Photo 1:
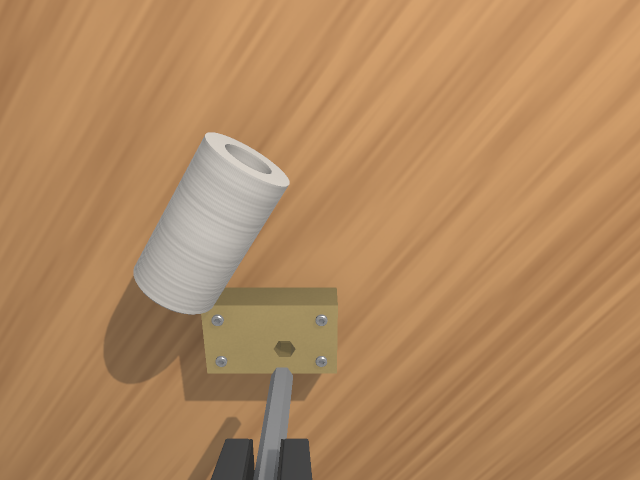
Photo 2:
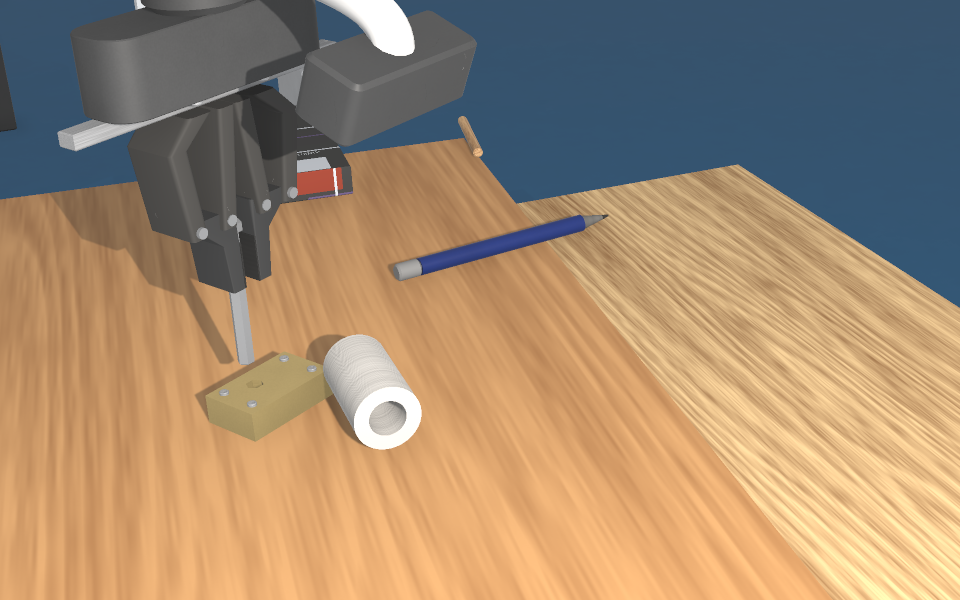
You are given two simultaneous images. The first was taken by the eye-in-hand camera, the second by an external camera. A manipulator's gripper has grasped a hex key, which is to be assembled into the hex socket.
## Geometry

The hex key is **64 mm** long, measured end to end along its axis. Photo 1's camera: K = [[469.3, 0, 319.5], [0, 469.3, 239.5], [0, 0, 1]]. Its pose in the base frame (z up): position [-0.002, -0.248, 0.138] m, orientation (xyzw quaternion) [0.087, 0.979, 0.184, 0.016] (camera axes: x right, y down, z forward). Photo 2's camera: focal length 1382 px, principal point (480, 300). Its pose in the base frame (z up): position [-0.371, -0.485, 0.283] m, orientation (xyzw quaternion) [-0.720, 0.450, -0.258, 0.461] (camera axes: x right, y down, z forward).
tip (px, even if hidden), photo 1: (282, 374)
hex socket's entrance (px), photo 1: (284, 349)
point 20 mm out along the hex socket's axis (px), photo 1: (280, 386)
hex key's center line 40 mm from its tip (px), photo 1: (268, 475)
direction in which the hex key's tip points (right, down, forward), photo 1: [0.01, -0.37, 0.93]
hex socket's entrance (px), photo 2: (254, 384)
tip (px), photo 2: (246, 361)
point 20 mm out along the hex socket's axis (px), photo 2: (249, 341)
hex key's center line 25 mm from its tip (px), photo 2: (239, 307)
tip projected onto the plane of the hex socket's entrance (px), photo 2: (249, 381)
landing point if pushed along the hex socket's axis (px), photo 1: (284, 357)

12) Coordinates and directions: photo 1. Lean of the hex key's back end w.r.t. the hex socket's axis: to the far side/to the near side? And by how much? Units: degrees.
far side, 1 degree

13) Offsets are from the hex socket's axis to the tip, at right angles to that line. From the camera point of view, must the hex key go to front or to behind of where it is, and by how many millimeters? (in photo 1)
To front, 4 mm
